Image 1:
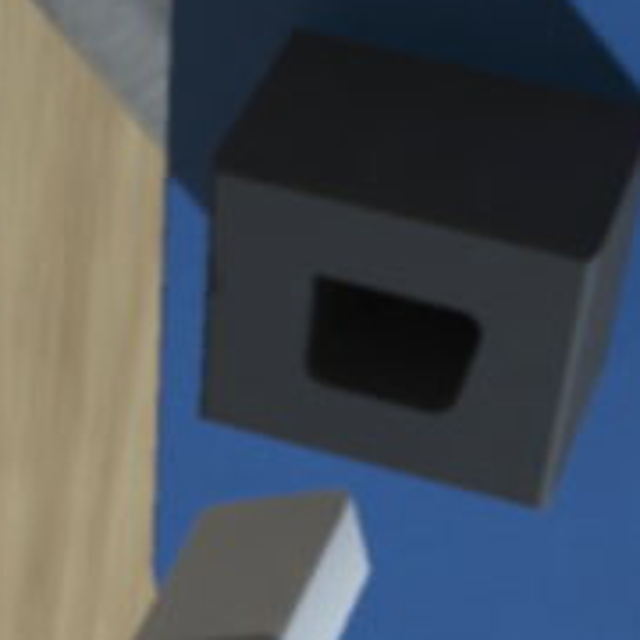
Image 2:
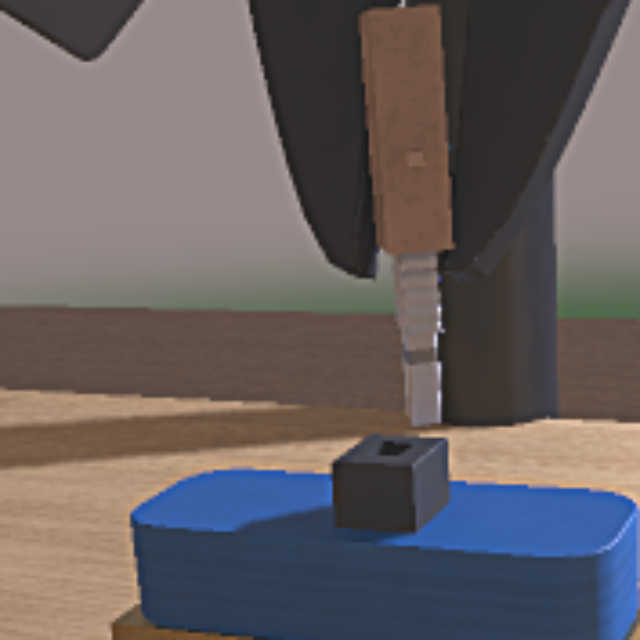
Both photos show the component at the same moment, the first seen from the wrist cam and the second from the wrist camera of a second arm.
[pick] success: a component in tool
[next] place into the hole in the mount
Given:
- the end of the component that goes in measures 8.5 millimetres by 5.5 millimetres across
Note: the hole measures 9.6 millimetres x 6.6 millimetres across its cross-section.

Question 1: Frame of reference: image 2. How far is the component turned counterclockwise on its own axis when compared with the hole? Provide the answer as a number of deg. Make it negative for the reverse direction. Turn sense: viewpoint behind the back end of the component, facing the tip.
27
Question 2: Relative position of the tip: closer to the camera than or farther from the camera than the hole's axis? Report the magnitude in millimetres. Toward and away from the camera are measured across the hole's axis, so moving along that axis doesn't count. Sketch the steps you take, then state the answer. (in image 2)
Image 2: tip at (424, 419), hole at (390, 449)
Image 1: tip at (293, 538), hole at (383, 347)
Let g be the gap along the axis, d the offset away from image 2's camera, and s the offset to the right in image 2
s ≈ 6.6 mm
In image 2 it looks 4.9 mm out along the axis: 0.96 g + 0.27 d = 4.9
In image 1 it looks 0.2 mm across the axis (right is positive): 0.8 d + 0.6 s = 0.2
Solving: g = 6.4 mm, d = -4.7 mm
Answer: closer, 4.7 mm
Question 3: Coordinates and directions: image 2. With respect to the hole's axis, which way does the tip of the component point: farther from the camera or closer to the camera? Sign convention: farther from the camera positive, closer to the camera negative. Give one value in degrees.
0
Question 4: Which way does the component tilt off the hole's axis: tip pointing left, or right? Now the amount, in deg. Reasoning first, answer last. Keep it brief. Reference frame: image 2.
Tip at (424, 419)
50 mm back along its center line: (405, 132)
If it were straight, that would be at (410, 132)
The difference has a component of 4.4 px left
At about 5.93 px/mm, that's 4.4 / 5.93 = 0.7 mm
Its back end leans asin(0.7 / 50) = 1° that way, so its tip points right
Answer: right, 1°
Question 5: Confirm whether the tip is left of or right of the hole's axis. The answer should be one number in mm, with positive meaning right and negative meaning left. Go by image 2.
6.6
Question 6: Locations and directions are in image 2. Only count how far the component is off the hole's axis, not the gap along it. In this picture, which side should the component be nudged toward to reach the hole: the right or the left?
It should be nudged toward the left.
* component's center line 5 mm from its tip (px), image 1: (260, 602)
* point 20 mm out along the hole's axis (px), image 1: (249, 614)
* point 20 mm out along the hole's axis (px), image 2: (383, 342)
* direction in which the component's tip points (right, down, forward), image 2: [0.07, 0.94, 0.32]
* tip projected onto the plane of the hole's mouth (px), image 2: (426, 454)
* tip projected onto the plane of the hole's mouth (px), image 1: (332, 458)
